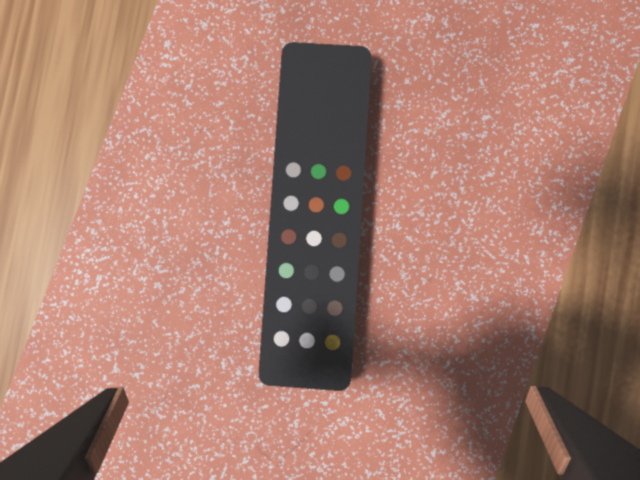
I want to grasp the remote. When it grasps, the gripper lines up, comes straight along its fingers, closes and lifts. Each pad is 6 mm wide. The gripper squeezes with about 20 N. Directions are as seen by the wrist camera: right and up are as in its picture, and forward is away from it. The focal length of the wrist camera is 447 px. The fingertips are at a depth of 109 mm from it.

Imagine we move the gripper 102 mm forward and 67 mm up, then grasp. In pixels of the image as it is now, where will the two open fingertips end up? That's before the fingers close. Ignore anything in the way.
(219, 178) and (426, 175)

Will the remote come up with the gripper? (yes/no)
no

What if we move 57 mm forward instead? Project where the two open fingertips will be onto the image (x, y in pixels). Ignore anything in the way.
(192, 341) and (456, 340)

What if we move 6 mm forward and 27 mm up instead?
(137, 281) and (516, 278)
